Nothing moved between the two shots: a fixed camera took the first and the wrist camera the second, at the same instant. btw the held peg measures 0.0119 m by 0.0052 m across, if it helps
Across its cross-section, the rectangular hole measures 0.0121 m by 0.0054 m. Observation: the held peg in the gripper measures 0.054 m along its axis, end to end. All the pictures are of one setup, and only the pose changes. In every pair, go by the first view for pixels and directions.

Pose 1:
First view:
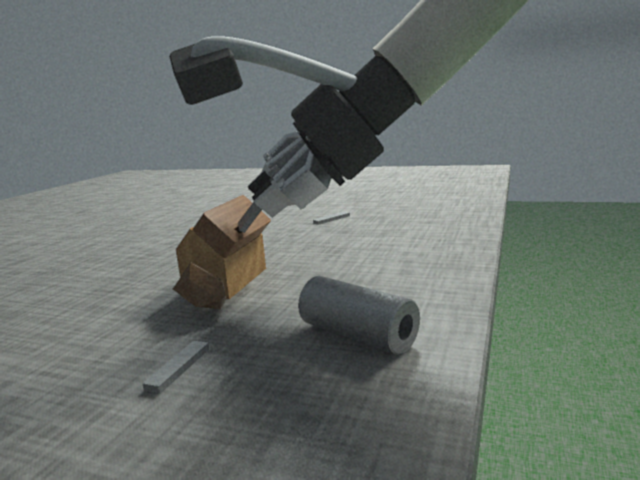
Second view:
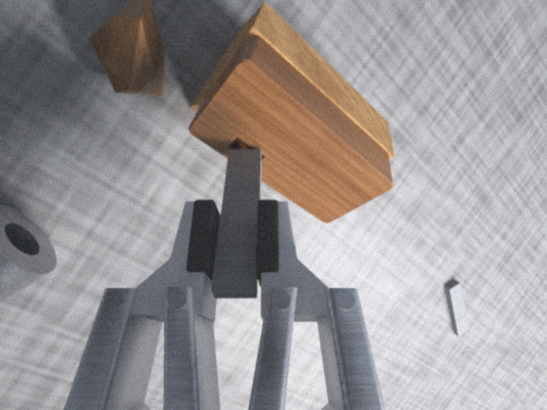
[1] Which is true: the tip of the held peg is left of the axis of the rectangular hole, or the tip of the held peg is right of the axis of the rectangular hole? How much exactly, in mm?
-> 0.0 mm
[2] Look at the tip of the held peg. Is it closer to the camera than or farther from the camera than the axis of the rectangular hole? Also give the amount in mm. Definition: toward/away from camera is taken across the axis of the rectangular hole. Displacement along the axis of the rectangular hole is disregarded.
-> 0.0 mm
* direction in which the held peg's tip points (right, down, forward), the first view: [-0.61, 0.74, 0.29]

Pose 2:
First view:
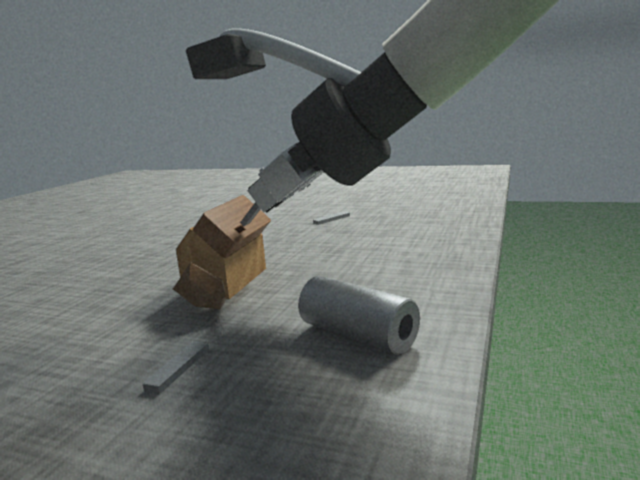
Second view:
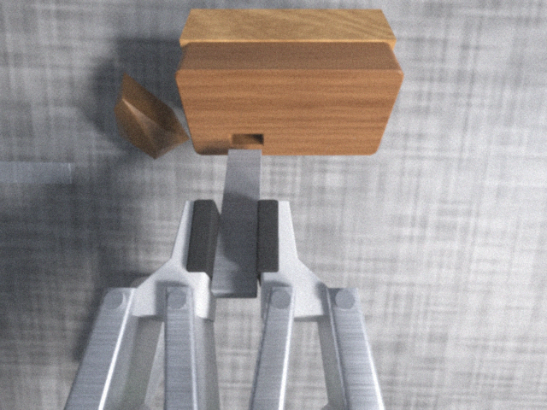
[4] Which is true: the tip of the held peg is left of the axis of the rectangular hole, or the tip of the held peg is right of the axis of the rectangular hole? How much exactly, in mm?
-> 0.0 mm
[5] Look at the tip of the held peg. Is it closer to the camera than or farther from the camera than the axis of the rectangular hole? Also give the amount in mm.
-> 0.0 mm
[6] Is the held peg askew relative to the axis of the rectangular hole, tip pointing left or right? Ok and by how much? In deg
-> 0°
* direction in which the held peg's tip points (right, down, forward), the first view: [-0.59, 0.68, 0.43]

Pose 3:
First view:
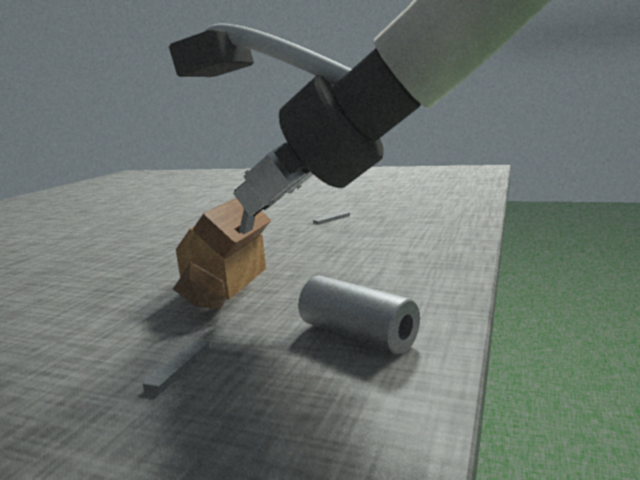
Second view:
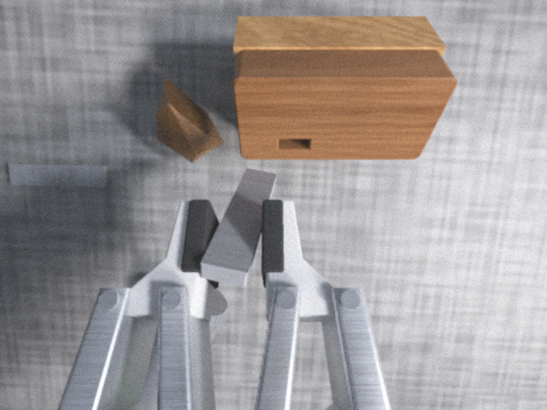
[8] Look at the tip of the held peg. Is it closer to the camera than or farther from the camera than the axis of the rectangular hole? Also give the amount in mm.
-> 14.1 mm closer
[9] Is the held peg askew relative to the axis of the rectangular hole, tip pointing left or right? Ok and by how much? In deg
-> 21° right
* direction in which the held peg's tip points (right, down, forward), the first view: [-0.25, 0.82, 0.51]
